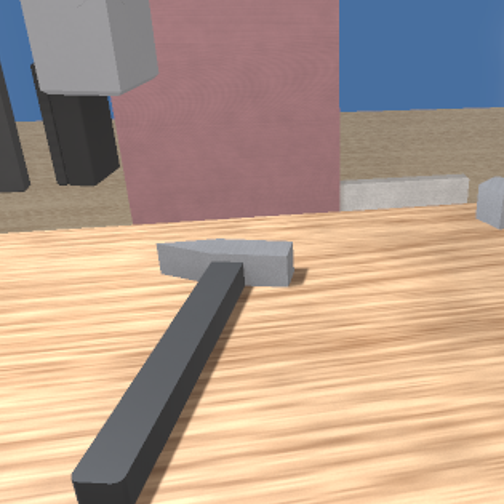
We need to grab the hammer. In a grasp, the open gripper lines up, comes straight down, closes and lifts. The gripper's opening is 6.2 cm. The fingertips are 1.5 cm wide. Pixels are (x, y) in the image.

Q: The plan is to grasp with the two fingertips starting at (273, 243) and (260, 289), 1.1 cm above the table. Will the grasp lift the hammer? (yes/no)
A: yes
